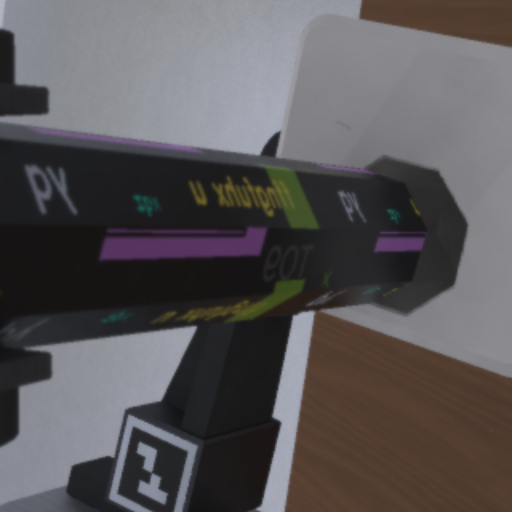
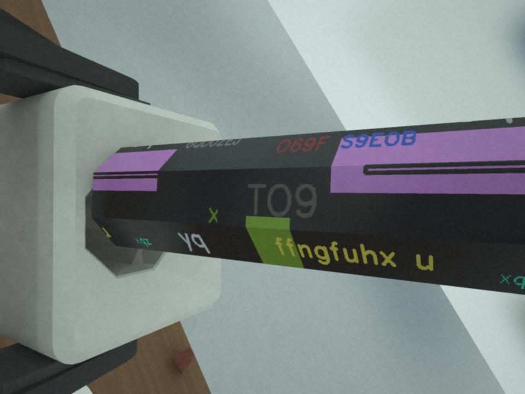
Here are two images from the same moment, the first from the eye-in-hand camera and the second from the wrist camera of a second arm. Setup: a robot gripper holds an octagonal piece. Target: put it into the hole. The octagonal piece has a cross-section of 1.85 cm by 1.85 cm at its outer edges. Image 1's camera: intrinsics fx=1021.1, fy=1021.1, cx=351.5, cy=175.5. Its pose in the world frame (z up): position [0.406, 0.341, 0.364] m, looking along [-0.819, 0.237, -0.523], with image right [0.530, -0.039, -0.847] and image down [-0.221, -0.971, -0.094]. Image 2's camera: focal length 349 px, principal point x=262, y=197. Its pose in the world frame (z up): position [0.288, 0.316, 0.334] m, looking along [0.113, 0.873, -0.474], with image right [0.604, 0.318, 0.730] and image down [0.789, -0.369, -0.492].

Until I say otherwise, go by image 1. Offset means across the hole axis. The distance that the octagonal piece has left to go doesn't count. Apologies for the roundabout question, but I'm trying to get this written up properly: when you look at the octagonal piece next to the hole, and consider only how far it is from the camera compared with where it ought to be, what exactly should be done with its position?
Move it closer to the camera
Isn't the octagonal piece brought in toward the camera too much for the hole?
No
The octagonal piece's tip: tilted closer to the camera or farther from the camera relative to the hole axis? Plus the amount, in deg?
farther, 1°
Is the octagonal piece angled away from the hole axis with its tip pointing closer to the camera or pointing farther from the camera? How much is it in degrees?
farther, 1°
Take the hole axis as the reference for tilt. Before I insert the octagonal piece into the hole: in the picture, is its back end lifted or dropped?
Lifted
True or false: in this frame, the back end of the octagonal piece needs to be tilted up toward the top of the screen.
False
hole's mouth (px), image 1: x=394, y=235
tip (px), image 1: x=365, y=235
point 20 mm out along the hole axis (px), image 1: x=325, y=242
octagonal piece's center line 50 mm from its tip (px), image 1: x=149, y=235
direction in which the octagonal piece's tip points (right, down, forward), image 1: [0.46, 0.05, 0.88]
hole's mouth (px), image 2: x=137, y=219
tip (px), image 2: x=134, y=197
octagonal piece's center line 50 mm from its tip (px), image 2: x=405, y=203
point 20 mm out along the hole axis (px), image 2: x=214, y=224
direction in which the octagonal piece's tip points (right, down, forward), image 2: [-0.88, -0.01, 0.47]
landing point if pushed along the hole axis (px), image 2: x=132, y=197
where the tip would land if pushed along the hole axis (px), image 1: x=367, y=235
